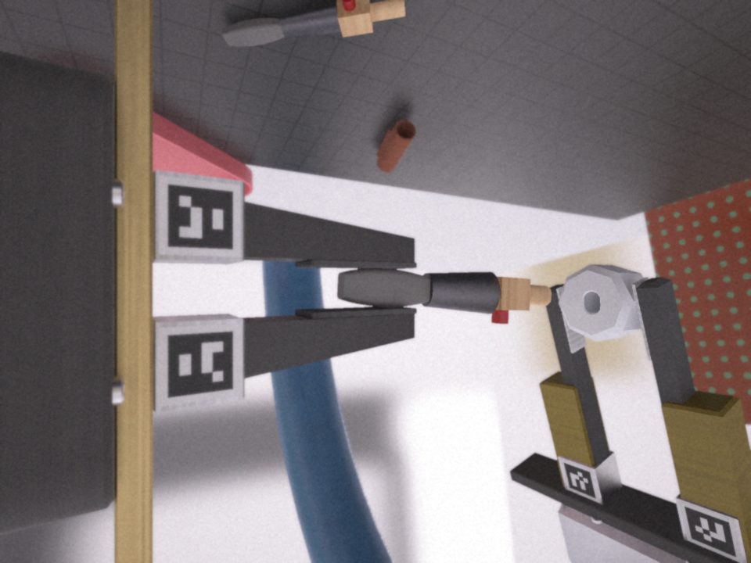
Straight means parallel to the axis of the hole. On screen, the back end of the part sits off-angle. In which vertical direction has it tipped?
Up

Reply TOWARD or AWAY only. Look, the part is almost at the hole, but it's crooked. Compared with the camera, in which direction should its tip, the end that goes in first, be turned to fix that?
TOWARD

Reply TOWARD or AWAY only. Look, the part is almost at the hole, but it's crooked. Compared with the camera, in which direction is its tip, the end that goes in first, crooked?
AWAY

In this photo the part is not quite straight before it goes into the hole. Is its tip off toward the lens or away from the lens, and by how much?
Away from the lens, 2°

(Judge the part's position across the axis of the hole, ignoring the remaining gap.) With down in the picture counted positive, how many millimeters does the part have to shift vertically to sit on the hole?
3.2 mm

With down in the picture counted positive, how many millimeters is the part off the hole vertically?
-3.2 mm

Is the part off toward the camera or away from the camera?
away from the camera
